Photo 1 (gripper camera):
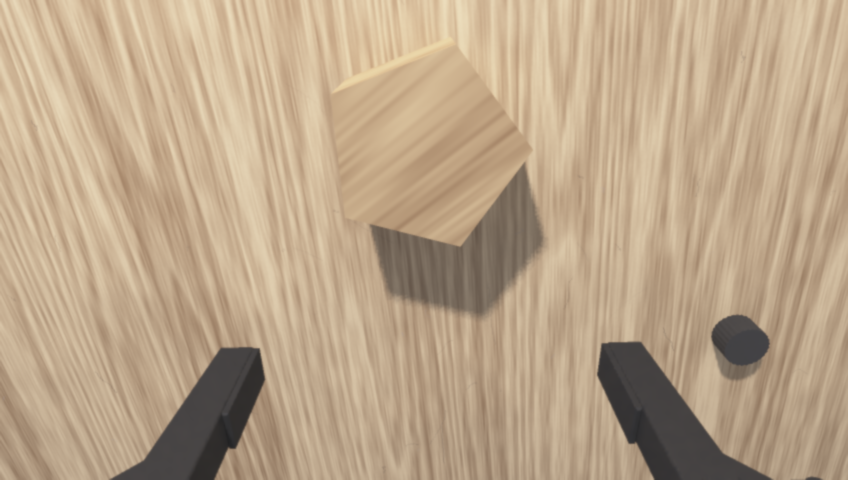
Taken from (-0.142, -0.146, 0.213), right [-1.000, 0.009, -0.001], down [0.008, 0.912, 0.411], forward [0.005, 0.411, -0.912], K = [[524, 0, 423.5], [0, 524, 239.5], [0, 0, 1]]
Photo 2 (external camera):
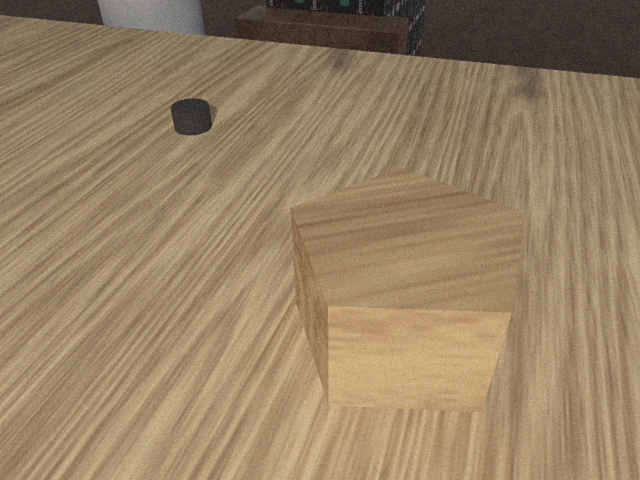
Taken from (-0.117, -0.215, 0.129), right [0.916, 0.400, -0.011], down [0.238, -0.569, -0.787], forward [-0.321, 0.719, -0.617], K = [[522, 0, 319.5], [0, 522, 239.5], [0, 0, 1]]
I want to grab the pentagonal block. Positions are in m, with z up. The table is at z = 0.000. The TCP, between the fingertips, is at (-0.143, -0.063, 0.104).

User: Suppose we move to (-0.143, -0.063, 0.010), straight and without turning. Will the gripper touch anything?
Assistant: No.
